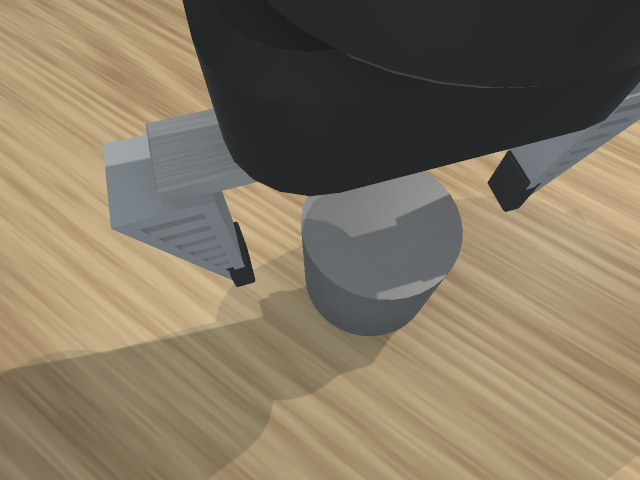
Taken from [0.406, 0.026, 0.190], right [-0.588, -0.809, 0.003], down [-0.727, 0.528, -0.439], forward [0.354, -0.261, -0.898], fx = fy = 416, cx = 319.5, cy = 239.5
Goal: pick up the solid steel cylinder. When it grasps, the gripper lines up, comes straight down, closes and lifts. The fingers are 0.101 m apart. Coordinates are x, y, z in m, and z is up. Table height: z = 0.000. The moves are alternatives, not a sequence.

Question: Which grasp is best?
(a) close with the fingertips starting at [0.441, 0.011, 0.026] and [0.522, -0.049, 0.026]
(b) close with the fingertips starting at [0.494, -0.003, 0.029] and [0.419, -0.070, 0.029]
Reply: (b)

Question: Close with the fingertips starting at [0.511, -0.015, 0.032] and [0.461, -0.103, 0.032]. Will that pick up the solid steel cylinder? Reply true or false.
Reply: false

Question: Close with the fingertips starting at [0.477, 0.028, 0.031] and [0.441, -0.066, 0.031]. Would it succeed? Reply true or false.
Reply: true

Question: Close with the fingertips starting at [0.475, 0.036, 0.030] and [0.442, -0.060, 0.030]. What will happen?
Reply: A finger hits the solid steel cylinder on the way in.

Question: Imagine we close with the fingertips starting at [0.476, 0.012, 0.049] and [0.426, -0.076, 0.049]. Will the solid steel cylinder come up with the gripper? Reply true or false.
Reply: true

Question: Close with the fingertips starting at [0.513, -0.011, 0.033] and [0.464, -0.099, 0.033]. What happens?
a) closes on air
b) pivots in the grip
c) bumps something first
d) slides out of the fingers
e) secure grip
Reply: a

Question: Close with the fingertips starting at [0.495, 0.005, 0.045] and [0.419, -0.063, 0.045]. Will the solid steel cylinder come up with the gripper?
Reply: Yes

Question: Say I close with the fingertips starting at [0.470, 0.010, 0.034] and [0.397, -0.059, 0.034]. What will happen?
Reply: It slips out of the fingers as they lift.

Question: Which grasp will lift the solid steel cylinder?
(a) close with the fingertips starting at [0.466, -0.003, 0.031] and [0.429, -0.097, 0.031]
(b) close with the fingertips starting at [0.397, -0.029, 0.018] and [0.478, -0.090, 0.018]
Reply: (a)

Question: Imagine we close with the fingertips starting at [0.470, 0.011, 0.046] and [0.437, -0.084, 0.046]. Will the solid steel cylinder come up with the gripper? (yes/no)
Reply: yes
